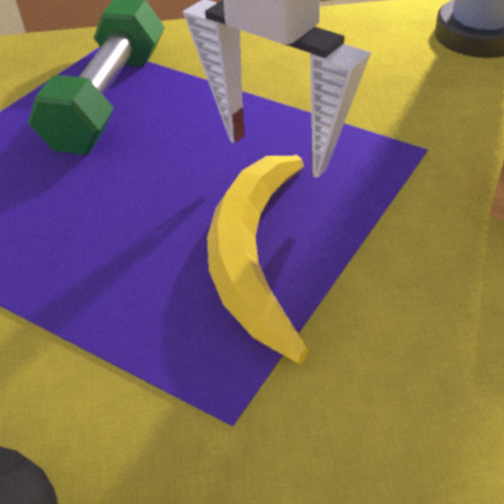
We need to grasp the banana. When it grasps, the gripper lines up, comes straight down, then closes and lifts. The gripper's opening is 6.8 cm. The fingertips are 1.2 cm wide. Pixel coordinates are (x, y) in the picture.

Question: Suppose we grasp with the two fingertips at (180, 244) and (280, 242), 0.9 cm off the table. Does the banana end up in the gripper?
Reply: Yes
